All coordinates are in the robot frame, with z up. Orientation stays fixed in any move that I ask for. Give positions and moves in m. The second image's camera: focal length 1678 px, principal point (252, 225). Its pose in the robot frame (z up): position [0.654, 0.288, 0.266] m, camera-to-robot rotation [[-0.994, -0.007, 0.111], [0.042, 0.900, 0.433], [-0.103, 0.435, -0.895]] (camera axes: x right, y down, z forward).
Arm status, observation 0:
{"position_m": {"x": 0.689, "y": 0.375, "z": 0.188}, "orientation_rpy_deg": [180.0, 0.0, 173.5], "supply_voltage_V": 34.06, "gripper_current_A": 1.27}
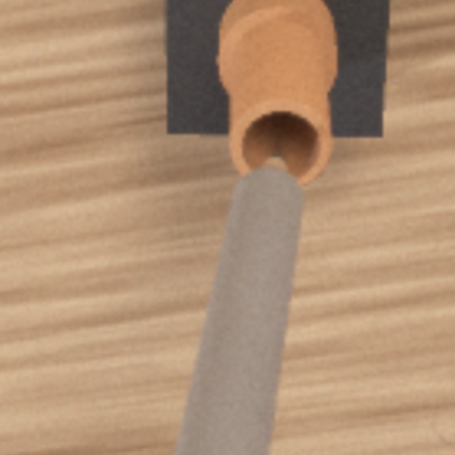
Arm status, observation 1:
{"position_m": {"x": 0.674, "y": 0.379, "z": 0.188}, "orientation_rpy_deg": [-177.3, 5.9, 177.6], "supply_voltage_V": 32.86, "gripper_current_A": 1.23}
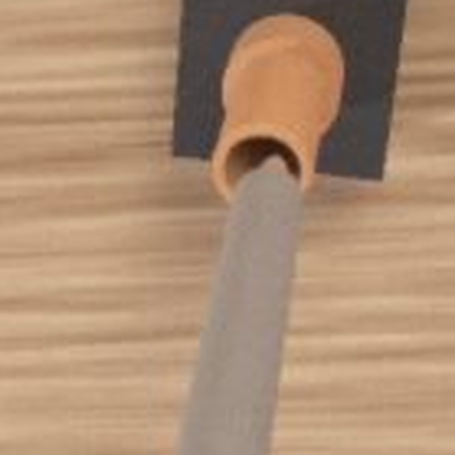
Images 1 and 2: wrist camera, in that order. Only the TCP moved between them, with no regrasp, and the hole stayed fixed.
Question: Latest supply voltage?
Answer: 32.86 V
